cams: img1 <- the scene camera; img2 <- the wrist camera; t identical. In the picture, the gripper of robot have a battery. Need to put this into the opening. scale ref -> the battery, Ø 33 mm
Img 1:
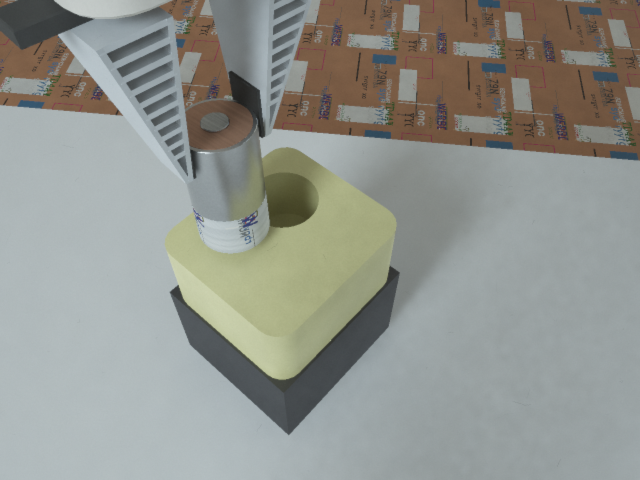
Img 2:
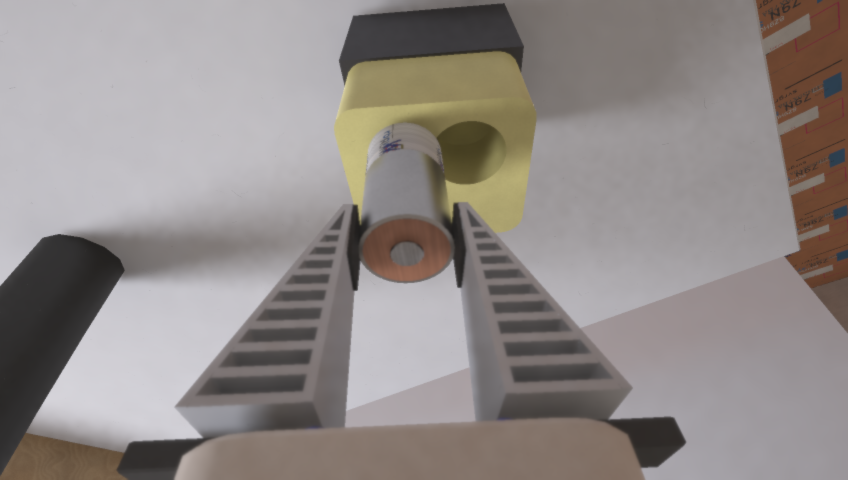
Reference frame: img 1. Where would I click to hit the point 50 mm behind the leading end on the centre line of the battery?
(219, 145)
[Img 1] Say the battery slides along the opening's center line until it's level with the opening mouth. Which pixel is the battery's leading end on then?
(235, 230)
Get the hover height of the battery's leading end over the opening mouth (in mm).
3.2 mm
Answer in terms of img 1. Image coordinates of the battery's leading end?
(234, 226)
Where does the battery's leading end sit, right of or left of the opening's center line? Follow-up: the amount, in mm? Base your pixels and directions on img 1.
Left, 24.8 mm
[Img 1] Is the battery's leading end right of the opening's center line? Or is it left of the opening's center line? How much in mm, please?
Left, 24.8 mm
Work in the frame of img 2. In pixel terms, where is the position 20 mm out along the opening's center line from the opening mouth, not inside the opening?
(472, 182)
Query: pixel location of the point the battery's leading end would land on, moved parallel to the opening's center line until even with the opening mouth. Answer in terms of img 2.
(404, 152)
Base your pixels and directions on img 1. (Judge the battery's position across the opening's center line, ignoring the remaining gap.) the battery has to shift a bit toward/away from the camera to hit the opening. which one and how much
away, 15.3 mm
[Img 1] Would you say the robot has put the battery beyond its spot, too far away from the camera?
No
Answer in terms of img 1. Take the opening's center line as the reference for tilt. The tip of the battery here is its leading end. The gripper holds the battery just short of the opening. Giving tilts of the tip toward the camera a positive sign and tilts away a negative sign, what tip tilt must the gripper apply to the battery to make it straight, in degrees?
-4.3°
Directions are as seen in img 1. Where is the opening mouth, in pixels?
(283, 199)
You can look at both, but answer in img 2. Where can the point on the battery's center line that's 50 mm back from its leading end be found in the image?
(406, 230)
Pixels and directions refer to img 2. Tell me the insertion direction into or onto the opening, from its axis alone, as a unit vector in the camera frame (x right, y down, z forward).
[-0.01, -0.73, 0.68]
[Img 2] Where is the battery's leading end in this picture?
(404, 156)
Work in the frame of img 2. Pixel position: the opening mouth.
(468, 154)
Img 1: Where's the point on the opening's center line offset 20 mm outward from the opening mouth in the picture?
(281, 171)
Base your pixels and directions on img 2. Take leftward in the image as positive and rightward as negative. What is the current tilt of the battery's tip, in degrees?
2.4°
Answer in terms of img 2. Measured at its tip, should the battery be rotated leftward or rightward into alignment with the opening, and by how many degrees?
Rightward, 2.4°
